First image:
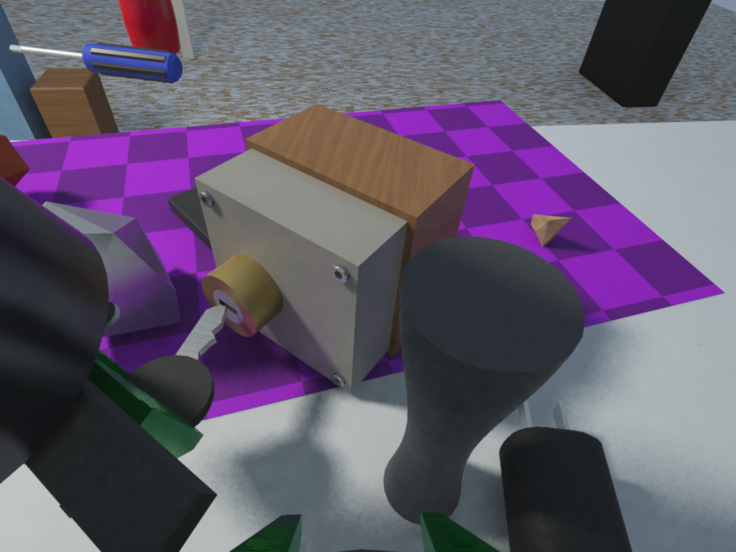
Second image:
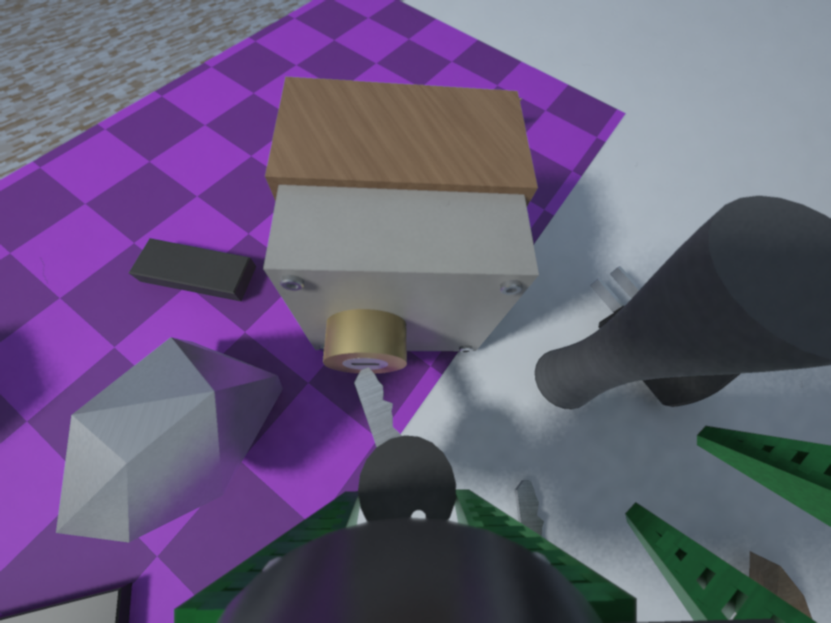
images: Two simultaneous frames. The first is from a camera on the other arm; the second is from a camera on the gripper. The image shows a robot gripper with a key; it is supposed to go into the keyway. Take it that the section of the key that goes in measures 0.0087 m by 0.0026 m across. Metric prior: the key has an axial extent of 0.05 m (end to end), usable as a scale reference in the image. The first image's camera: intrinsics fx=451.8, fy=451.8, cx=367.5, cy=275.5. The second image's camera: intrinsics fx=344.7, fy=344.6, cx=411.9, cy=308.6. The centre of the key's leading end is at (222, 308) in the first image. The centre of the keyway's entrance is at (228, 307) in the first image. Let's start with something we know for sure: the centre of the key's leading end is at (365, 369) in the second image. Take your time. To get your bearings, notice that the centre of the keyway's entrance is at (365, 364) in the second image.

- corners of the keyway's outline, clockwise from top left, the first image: (218, 298), (236, 310), (237, 315), (220, 303)
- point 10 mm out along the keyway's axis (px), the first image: (205, 324)
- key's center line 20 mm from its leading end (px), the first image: (193, 353)
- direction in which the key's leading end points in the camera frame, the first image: [0.24, -0.67, 0.70]
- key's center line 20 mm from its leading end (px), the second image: (387, 431)
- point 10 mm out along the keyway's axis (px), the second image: (364, 395)
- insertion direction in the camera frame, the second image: [-0.01, -0.92, 0.40]
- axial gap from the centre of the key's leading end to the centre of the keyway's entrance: 2 mm
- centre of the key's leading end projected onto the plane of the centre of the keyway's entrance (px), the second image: (365, 363)
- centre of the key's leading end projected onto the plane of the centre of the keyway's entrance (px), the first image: (227, 304)
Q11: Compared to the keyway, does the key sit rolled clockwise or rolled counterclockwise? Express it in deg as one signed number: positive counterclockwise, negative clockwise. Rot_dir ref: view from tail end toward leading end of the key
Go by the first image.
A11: 3
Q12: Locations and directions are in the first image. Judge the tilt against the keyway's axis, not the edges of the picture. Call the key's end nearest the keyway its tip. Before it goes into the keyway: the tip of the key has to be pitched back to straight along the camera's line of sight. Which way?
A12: Toward the lens
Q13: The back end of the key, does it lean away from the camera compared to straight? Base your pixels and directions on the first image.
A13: No
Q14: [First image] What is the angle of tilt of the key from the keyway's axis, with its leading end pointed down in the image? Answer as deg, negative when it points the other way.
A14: -16
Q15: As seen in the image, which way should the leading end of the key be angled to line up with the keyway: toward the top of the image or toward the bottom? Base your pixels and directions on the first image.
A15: bottom
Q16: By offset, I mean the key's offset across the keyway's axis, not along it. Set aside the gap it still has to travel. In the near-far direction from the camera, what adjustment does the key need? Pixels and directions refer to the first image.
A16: Move it farther from the camera.
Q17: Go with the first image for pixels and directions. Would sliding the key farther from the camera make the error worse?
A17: No
